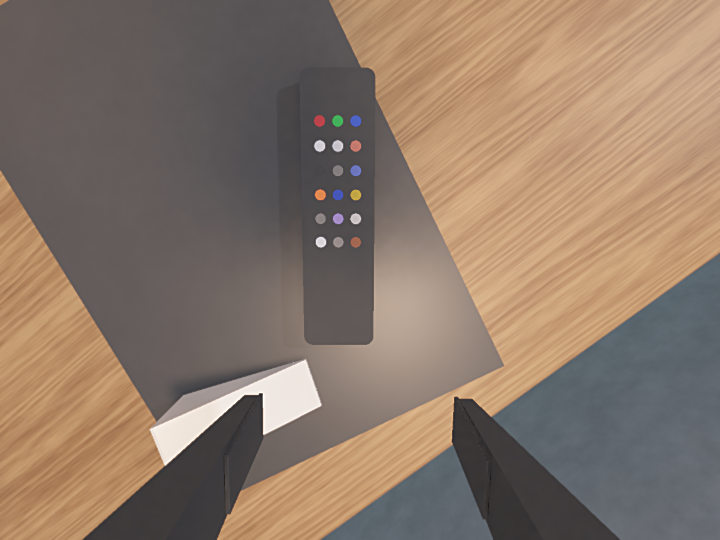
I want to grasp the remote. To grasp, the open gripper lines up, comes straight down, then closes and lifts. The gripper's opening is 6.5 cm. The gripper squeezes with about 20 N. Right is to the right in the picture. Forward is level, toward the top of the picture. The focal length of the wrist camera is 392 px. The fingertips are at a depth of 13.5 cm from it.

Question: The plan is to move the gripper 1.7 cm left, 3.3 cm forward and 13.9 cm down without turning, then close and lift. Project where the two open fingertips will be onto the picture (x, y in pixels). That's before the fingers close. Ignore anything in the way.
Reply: [287, 267] and [382, 269]

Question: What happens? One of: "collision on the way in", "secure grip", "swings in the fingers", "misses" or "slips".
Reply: misses
